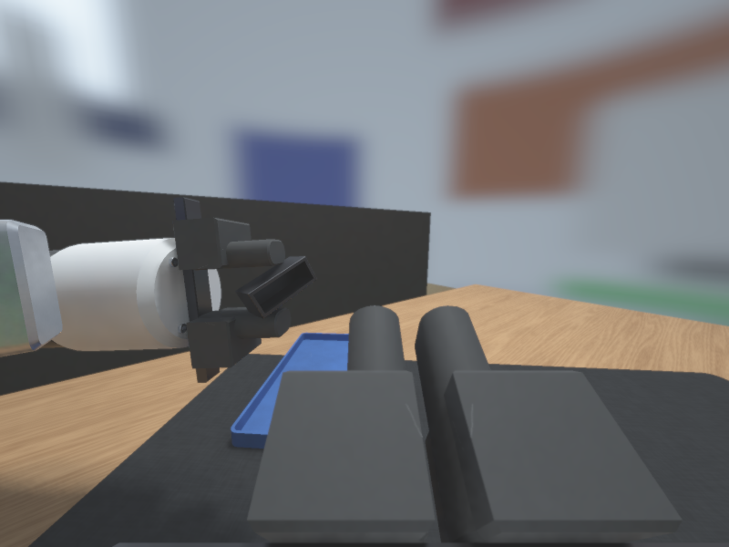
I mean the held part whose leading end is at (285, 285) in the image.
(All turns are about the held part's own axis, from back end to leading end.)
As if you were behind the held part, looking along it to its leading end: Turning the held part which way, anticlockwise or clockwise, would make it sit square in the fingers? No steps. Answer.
Anticlockwise
